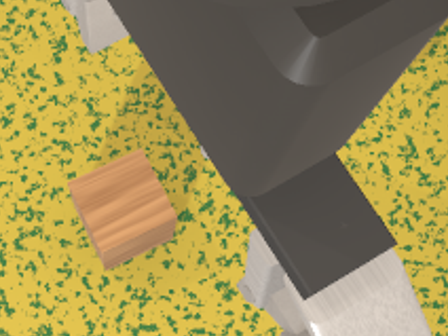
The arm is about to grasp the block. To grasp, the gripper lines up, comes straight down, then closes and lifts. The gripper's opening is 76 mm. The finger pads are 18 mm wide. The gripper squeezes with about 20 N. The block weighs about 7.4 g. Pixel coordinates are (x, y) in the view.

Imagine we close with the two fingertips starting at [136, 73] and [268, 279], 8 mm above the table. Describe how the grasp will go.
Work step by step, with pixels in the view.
Way in: clear.
Between the pads: nothing. They close 6 mm to the side of it.
Answer: The fingers miss it, and close on air.
